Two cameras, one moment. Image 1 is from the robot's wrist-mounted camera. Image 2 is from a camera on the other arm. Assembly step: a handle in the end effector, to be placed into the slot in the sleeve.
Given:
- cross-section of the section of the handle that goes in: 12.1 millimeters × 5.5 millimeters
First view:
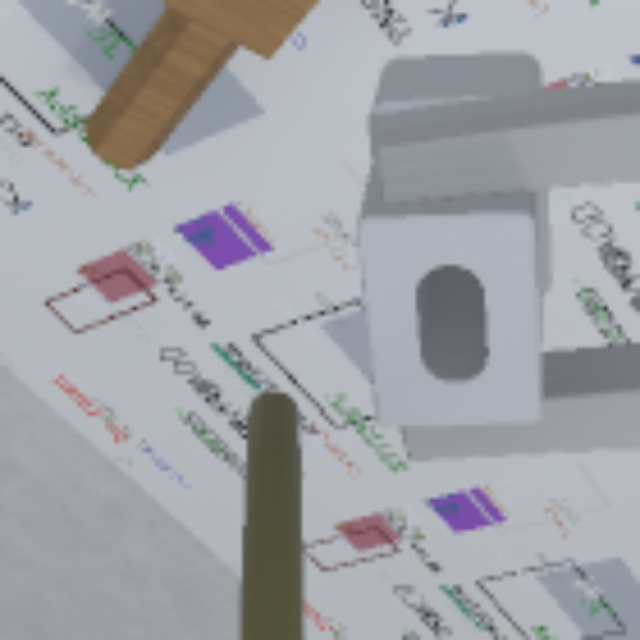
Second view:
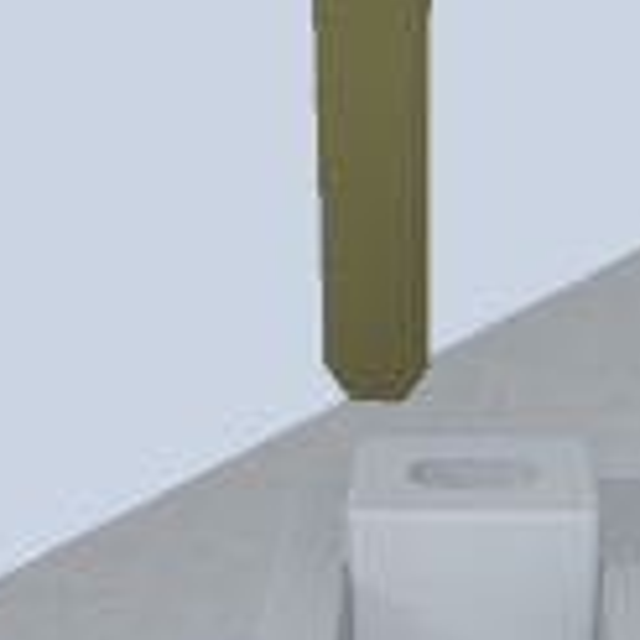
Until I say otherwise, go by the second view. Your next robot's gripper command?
Swing the handle's rear end 7° away from the camera, pivoting on its leading end. Turn it 4° counterclockwise, as seen from its rear end. Move the handle 0.0103 m right and 0.0205 m towards the camera. Then guide it straight in.
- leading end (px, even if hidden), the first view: (275, 424)
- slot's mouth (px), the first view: (452, 324)
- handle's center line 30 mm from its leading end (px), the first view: (273, 565)
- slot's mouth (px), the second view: (473, 472)
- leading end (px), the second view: (377, 394)
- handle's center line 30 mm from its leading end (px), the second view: (373, 148)
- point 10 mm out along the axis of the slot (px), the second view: (473, 381)
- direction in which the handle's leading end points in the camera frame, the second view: [-0.01, 0.90, 0.43]
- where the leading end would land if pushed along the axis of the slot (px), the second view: (377, 397)
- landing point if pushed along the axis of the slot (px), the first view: (275, 422)
